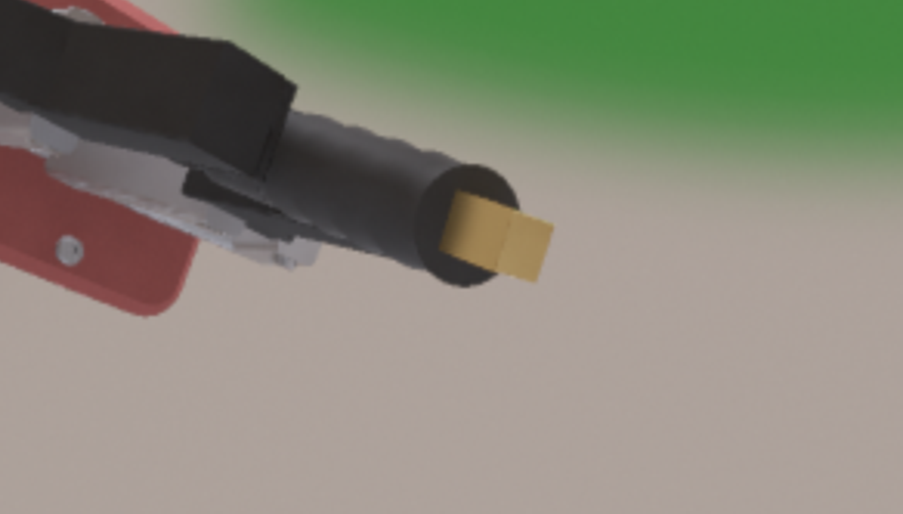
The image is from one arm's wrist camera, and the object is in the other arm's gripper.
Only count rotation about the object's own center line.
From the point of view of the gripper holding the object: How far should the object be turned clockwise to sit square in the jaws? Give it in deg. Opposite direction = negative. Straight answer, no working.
-10
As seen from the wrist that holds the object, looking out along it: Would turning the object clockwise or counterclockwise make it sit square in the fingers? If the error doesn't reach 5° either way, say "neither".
Counterclockwise
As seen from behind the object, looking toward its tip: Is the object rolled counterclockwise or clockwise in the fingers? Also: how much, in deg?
10° clockwise
